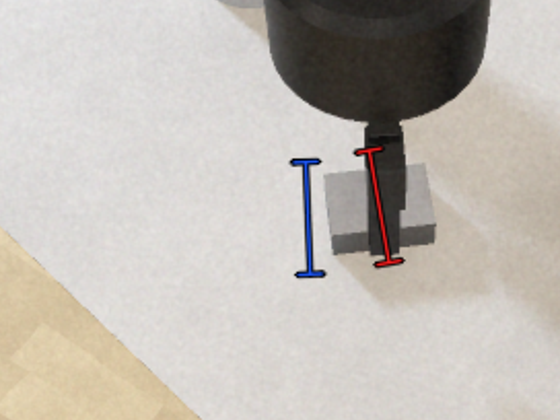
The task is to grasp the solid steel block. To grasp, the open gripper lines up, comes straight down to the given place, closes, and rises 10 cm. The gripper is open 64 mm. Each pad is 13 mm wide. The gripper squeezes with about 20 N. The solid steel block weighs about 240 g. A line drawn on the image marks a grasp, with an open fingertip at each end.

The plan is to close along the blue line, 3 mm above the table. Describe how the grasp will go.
The fingers miss it, and close on air.
